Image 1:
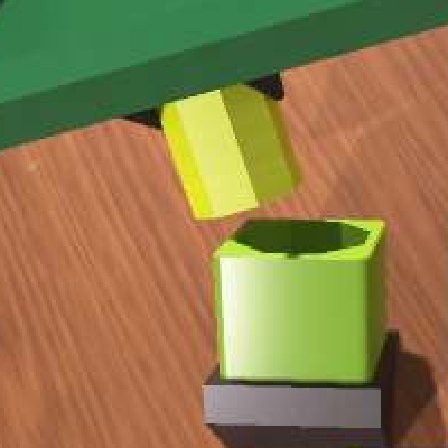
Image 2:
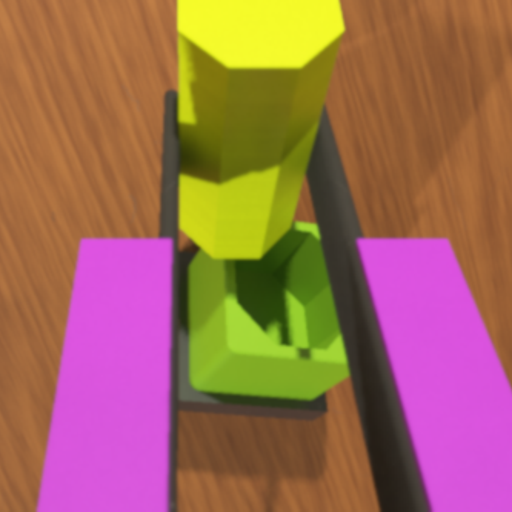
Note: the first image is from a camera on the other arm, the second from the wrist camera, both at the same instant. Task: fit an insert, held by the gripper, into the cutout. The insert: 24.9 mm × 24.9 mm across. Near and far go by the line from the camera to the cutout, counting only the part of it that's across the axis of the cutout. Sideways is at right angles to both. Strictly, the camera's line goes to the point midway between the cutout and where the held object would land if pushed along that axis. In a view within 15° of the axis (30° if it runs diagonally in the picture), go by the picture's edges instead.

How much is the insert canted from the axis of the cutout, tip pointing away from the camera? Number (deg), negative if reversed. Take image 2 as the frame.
11

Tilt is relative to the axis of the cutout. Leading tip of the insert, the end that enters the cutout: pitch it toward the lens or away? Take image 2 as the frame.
Toward the lens

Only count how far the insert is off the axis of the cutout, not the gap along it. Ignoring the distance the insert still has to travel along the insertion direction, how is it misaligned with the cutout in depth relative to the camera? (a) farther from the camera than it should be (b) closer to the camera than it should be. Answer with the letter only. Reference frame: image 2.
a

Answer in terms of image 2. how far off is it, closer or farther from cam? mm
farther, 1.7 mm
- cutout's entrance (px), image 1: (304, 236)
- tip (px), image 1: (250, 199)
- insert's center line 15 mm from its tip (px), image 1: (229, 138)
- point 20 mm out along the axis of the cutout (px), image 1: (301, 148)
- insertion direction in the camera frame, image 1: [-0.01, 0.96, 0.26]
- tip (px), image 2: (234, 207)
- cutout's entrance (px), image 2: (294, 284)
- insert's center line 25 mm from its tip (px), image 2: (241, 147)
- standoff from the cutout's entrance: 5.0 mm
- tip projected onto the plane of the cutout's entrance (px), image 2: (227, 217)
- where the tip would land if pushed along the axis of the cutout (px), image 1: (251, 219)

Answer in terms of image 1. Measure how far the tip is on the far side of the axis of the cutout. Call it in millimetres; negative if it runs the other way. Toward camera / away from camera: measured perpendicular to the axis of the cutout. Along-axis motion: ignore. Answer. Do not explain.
17.9

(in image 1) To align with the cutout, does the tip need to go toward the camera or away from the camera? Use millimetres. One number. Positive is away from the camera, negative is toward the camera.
-17.9

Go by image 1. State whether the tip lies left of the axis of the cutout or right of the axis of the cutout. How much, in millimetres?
12.0 mm left

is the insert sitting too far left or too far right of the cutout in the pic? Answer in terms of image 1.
too far left
